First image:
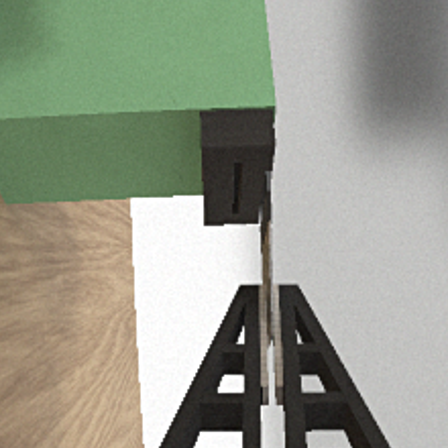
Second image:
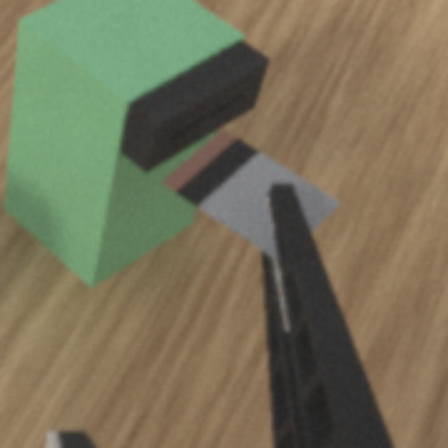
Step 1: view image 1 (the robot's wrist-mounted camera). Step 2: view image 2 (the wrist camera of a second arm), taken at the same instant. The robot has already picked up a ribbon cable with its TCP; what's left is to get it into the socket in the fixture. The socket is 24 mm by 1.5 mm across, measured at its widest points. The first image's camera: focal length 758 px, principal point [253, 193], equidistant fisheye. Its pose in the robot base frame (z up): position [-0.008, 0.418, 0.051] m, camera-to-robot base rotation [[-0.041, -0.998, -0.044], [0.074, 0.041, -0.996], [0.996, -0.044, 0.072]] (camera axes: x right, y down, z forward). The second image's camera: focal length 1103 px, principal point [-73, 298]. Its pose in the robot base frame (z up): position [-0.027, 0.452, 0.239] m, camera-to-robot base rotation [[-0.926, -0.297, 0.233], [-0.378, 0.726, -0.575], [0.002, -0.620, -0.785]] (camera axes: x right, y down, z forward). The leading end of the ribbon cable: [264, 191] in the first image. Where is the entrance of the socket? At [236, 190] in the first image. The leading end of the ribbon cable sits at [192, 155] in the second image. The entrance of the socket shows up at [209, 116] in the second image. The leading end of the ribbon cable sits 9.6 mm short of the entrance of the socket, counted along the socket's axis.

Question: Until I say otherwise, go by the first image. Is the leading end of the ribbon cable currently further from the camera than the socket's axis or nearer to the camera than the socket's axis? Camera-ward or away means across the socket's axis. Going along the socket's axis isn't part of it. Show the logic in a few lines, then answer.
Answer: The first image: leading end at [264, 191], socket at [236, 190]
The second image: leading end at [192, 155], socket at [209, 116]
Let g be the gap along the axis, d the offset away from the first image's camera, and s the offset to the right in the first image
s ≈ 6.0 mm
In the first image it looks 0.7 mm out along the axis: 0.88 g + 0.47 d - 0.01 s = 0.7
In the second image it looks 8.9 mm across the axis (down is positive): -0.77 d - 0.64 s = 8.9
Solving: g = 9.7 mm, d = -16.5 mm
=> nearer
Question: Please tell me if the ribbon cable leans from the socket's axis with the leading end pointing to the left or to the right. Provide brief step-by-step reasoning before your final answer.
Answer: Leading end at [264, 191]
30 mm back along its center line: [268, 337]
If it were straight, that would be at [277, 332]
The difference has a component of 8.3 px to the left
At about 5.25 px/mm, that's 8.3 / 5.25 = 1.6 mm
Its back end leans asin(1.6 / 30) = 3° that way, so its leading end points to the right
=> right
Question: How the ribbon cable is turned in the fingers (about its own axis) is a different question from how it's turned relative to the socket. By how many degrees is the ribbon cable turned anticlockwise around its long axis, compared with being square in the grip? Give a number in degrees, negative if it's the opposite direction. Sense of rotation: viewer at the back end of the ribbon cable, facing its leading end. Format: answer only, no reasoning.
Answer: -3
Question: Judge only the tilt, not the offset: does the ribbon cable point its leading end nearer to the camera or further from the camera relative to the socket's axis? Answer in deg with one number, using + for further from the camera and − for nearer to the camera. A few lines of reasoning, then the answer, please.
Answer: If it were straight, the ribbon cable would be seen about 62° from end-on
It's seen about 70° from end-on
Its back end leans 70 - 62 = 8° further from the camera, so its leading end points nearer to the camera
=> -8
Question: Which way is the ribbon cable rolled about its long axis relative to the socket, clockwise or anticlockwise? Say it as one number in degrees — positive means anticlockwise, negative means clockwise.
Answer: 0
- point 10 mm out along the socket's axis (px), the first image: [239, 229]
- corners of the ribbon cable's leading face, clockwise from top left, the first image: [266, 171], [270, 171], [263, 209], [259, 209]
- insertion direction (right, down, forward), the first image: [-0.07, -0.88, 0.46]
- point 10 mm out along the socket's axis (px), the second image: [240, 139]
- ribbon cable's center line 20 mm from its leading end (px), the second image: [267, 203]
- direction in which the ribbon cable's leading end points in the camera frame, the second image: [-0.72, -0.57, 0.40]
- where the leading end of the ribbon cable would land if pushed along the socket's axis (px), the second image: [162, 131]
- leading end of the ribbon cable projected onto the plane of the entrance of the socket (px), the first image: [260, 151]
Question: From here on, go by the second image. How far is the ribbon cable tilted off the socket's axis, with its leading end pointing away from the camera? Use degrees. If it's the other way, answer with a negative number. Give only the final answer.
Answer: -7
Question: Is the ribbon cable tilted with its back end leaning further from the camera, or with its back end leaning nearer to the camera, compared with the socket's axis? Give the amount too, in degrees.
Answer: 7 degrees further
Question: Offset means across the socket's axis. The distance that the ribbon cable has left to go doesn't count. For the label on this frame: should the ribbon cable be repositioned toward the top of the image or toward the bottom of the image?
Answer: Top
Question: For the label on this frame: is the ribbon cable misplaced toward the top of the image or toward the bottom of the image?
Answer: Bottom
